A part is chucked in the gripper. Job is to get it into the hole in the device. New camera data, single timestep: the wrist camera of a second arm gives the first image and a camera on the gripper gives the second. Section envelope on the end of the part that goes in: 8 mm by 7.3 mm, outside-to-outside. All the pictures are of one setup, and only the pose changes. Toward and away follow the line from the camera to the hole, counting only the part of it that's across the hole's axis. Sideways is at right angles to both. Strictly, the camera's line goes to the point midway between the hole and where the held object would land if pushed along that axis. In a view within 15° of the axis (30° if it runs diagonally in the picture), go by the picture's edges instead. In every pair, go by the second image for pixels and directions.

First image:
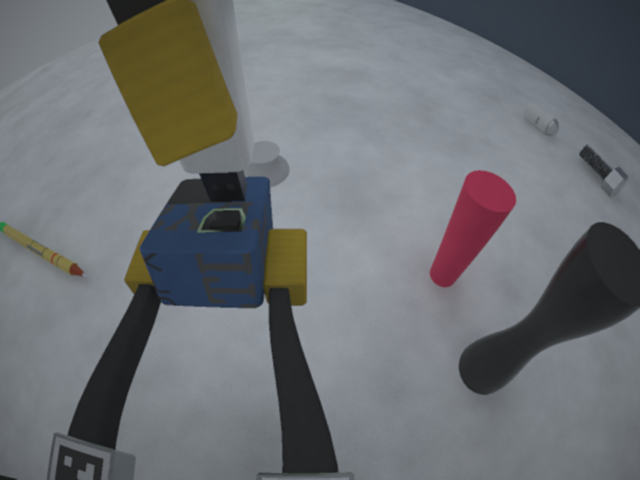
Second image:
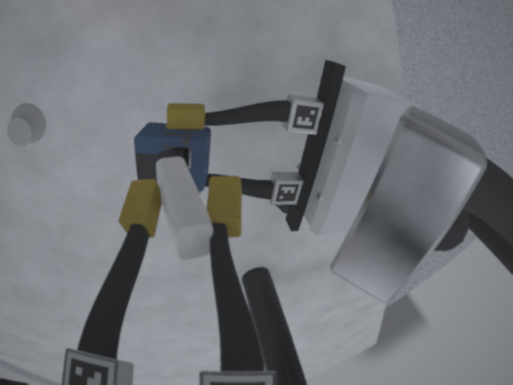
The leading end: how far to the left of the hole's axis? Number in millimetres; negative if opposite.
5.3
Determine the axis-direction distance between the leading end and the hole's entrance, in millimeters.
4.9

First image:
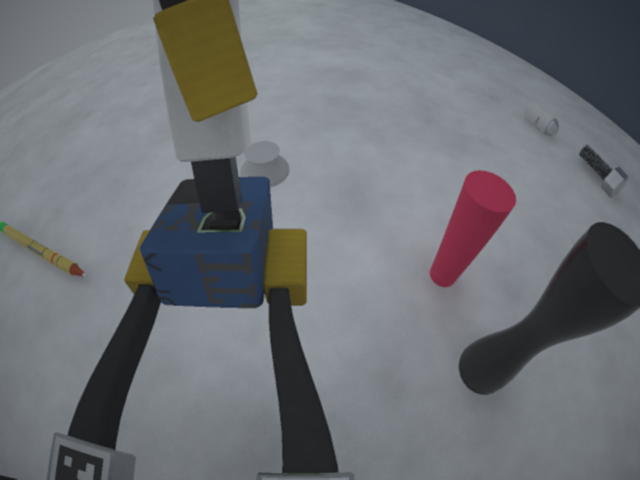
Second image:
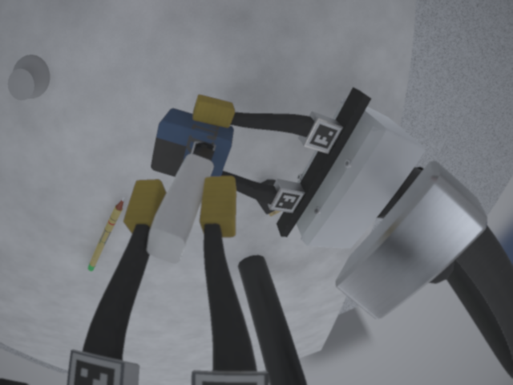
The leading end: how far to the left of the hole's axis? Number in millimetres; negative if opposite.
-1.0
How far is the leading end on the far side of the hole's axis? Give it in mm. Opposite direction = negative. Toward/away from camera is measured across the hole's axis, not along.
-1.1
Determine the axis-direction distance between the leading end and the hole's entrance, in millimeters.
4.6

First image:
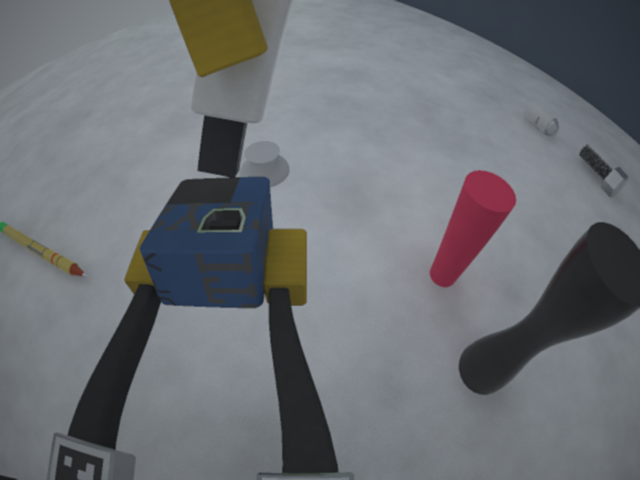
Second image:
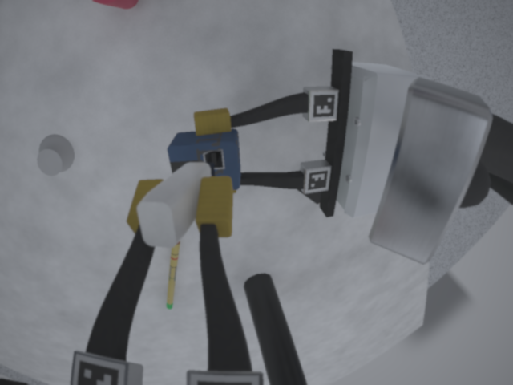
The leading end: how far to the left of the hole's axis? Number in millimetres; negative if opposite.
1.8
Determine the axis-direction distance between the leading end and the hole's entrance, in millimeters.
11.8

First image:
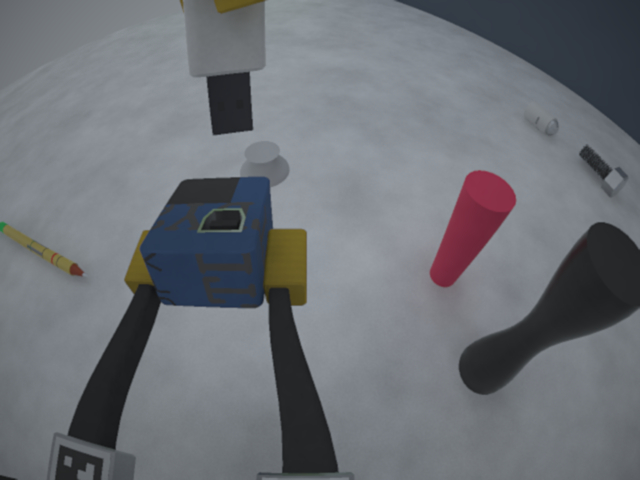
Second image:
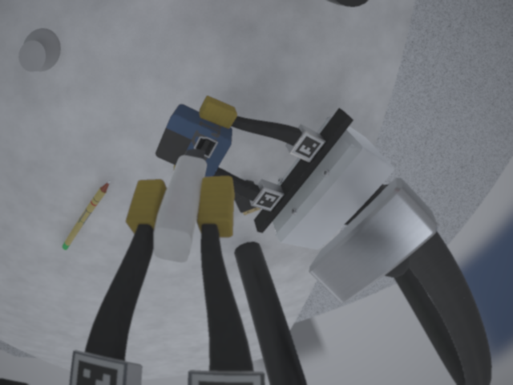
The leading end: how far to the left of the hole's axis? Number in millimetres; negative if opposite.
3.0
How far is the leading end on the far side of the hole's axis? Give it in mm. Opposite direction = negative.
-4.3
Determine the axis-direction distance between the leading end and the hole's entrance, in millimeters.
20.0

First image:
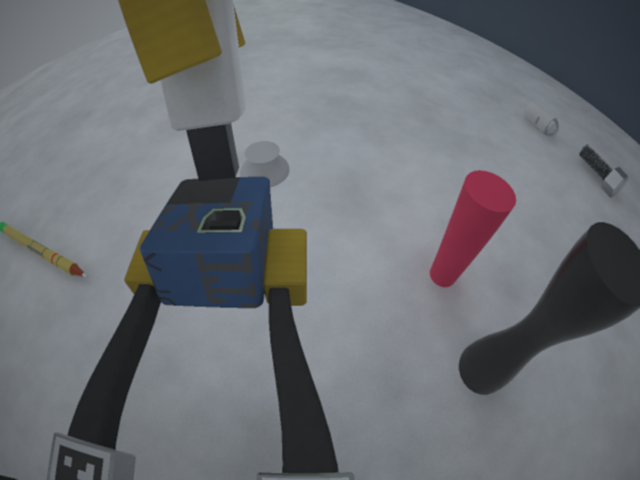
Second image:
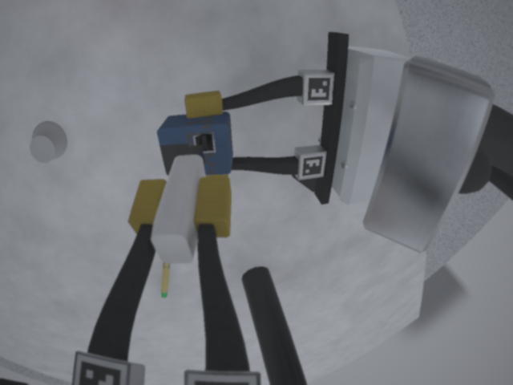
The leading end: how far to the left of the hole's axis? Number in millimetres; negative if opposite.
2.3
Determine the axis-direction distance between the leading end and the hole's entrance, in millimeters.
10.8
